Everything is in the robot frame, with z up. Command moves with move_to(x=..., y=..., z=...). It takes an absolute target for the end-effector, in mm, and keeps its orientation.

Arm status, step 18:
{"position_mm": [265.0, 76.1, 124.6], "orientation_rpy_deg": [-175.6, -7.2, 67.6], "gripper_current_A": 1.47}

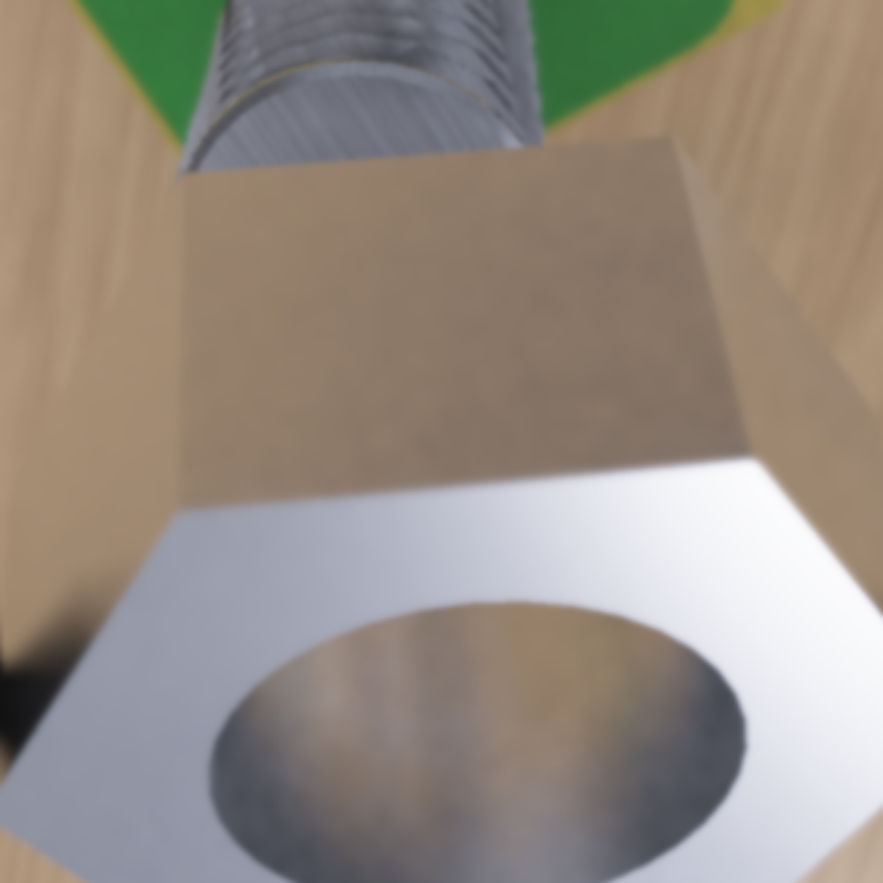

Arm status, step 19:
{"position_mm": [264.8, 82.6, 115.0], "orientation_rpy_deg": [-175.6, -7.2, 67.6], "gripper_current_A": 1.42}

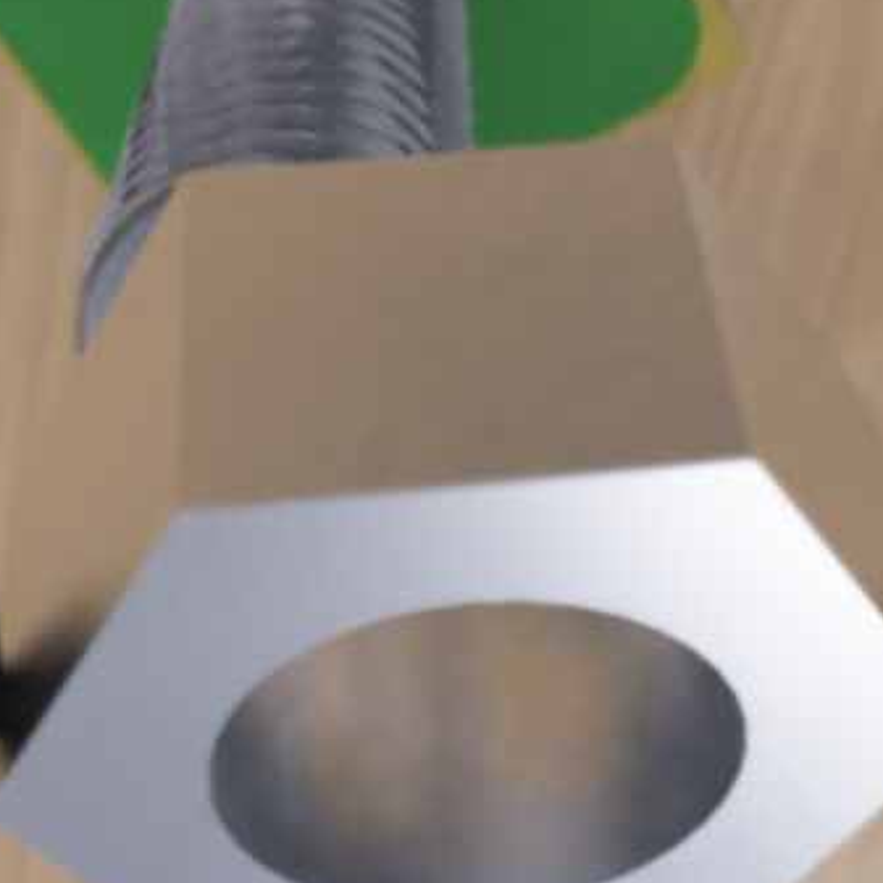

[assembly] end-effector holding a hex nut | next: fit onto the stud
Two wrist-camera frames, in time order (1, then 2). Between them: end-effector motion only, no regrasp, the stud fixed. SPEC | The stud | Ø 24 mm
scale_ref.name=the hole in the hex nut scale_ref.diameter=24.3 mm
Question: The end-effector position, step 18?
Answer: [265.0, 76.1, 124.6]

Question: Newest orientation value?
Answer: [-175.6, -7.2, 67.6]
